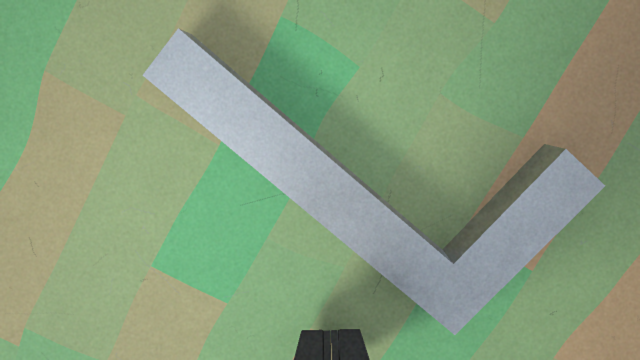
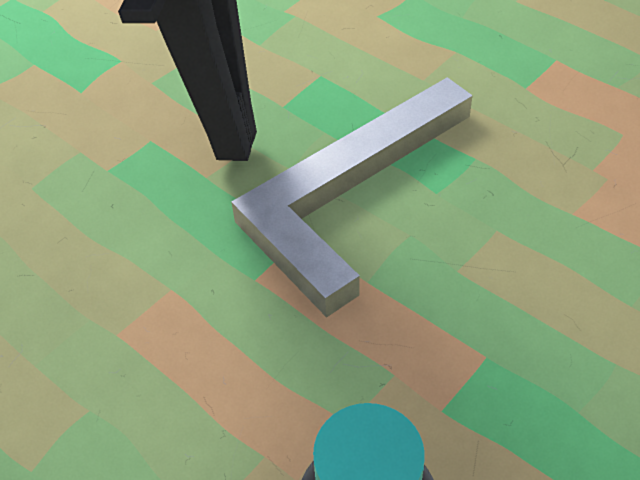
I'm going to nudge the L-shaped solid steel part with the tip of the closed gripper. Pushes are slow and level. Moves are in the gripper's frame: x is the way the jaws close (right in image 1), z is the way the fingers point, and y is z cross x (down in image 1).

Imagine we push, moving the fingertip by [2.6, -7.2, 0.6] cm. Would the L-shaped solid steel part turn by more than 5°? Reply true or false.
true
